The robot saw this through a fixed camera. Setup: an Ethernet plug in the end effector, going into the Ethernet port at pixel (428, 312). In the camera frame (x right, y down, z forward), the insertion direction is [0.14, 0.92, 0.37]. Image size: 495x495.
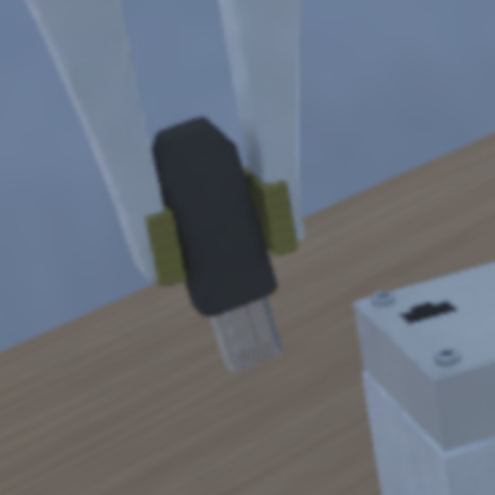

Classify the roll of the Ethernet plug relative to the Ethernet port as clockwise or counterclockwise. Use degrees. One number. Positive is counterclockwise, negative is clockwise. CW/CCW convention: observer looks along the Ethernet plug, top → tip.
0
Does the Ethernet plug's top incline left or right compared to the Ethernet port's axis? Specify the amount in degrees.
6° left
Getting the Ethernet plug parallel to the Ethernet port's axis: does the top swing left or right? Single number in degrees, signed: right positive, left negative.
6
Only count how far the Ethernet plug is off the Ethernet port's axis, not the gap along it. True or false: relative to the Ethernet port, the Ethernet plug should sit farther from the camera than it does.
True
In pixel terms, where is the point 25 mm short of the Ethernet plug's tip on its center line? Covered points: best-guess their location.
(222, 253)
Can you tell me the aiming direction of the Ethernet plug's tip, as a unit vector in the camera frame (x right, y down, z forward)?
[0.24, 0.89, 0.39]
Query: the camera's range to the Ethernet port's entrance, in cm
39.2 cm
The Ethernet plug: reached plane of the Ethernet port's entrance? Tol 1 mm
yes
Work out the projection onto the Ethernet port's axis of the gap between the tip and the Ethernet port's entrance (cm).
0.08
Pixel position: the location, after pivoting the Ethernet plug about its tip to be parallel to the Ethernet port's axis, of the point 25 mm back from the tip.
(234, 250)
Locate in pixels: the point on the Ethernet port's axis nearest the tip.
(428, 309)
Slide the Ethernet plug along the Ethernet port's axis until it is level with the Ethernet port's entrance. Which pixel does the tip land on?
(255, 362)
